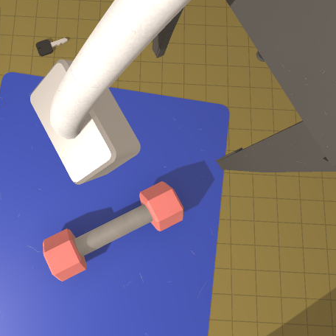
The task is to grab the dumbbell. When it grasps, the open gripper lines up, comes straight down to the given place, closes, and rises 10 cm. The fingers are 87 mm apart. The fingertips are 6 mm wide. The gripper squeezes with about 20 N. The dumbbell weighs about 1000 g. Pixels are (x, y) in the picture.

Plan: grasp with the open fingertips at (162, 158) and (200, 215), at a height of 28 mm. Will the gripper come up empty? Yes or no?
Yes
